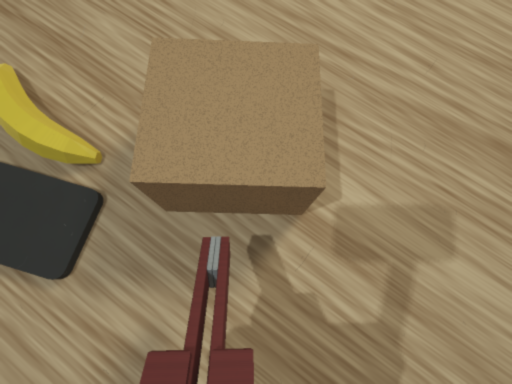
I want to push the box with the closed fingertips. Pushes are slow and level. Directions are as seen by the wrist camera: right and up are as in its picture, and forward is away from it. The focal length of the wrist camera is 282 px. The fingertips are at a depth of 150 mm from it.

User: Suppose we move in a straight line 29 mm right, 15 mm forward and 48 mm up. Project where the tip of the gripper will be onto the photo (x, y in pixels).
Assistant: (270, 158)

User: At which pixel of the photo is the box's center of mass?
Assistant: (235, 135)

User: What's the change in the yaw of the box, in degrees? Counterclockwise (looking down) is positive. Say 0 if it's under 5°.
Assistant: 16

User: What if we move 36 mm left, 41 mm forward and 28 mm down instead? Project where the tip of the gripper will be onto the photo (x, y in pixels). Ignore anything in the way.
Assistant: (172, 275)

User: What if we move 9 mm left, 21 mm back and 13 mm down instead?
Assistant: (191, 282)

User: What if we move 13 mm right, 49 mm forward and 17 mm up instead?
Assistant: (244, 208)

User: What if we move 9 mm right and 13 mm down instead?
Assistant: (233, 270)

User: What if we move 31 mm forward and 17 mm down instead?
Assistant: (223, 263)

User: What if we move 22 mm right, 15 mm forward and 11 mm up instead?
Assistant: (258, 221)

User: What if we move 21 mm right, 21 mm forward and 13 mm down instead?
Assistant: (256, 259)
